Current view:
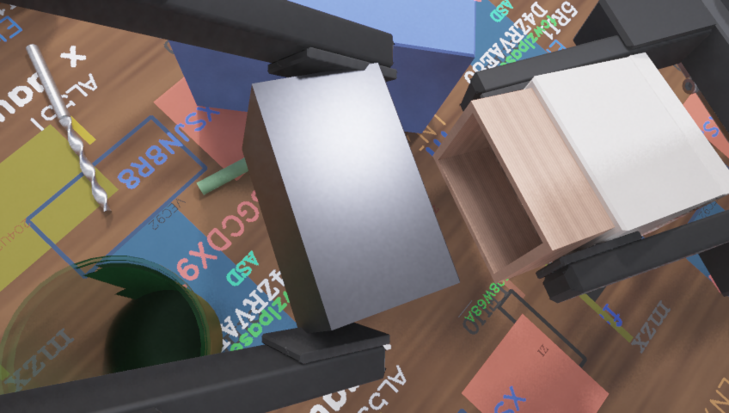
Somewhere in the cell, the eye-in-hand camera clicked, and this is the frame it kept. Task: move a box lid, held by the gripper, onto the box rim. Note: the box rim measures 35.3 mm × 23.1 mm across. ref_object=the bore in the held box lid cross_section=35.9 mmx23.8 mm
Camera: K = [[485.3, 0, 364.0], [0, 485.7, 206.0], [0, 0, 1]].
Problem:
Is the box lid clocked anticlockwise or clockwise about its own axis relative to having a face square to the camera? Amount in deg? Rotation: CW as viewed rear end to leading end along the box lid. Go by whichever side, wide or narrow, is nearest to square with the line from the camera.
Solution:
11° anticlockwise

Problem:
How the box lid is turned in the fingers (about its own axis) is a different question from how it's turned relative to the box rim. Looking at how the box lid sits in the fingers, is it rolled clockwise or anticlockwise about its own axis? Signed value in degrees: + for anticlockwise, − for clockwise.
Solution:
17

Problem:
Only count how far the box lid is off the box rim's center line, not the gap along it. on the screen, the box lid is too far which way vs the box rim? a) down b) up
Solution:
b

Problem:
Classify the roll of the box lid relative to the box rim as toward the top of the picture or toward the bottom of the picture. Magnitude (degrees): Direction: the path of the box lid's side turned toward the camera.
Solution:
10° down

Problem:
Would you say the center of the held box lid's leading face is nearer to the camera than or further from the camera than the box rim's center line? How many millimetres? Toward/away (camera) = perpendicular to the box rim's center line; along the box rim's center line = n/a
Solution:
6 mm nearer

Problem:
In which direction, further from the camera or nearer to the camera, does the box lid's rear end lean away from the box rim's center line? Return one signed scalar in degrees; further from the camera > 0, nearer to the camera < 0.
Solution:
0
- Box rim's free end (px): [483, 196]
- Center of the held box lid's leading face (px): [390, 191]
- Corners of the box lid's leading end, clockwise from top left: [379, 62], [461, 282], [399, 297], [340, 128]
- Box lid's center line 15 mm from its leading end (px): [317, 212]
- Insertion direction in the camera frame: [0.90, -0.25, 0.36]
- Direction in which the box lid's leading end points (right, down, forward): [0.90, -0.25, 0.36]
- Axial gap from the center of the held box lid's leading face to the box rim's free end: 24 mm
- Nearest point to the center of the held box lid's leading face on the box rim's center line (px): [387, 225]
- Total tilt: 0°
